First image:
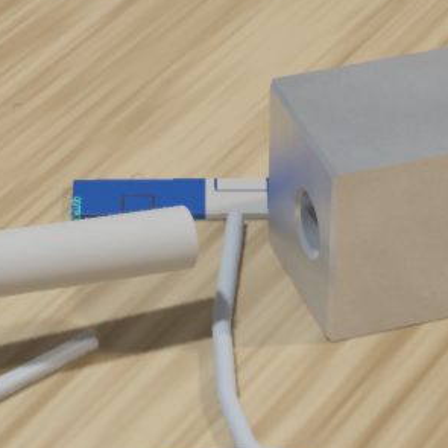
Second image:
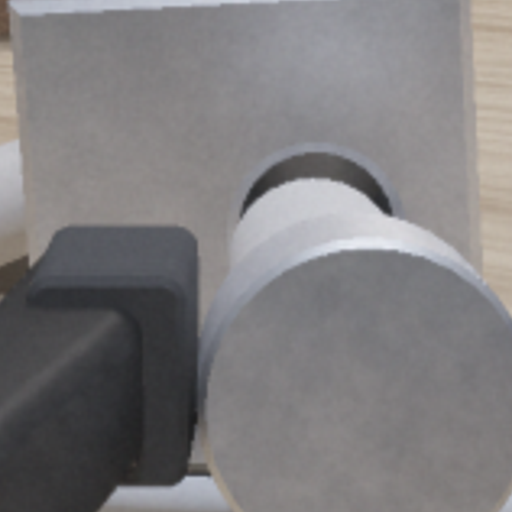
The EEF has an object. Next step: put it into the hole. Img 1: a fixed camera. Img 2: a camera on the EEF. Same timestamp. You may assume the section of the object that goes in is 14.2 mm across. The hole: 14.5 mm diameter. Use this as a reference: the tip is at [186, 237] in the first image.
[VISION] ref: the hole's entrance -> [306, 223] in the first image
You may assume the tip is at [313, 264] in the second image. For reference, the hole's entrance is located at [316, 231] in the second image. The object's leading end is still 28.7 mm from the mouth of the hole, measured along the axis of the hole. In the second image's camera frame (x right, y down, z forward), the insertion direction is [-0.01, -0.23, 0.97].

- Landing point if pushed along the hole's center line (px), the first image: [307, 213]
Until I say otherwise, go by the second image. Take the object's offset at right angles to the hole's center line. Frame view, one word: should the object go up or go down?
down
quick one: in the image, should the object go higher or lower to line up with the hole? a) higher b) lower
b
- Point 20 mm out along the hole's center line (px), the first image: [223, 240]
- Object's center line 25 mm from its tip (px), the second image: [326, 299]
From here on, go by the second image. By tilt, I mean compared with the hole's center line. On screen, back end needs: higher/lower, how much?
Lower, 5°
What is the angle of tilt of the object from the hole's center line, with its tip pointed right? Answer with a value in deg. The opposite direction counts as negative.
-2
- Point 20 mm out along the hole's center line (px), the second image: [316, 275]
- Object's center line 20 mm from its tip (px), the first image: [101, 249]
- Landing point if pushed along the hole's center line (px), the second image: [314, 202]
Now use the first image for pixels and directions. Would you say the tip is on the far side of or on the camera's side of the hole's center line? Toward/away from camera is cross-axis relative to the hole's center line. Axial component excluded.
Camera's side
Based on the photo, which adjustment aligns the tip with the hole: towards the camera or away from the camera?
Away
